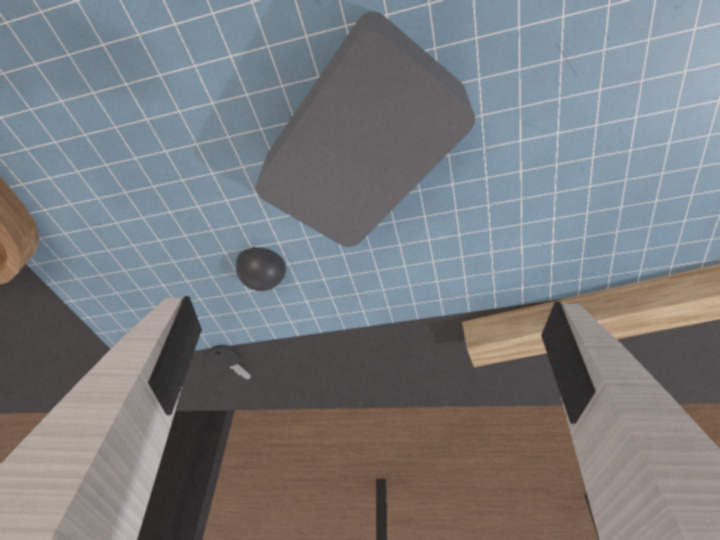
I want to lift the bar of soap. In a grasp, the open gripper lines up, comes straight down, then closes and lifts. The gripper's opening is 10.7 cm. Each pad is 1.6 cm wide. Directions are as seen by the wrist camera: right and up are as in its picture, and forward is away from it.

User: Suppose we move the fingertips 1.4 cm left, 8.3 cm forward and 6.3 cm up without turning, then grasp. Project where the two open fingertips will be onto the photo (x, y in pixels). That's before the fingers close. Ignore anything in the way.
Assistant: (228, 168) and (448, 169)

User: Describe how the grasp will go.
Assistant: It's held firmly, and lifts cleanly.
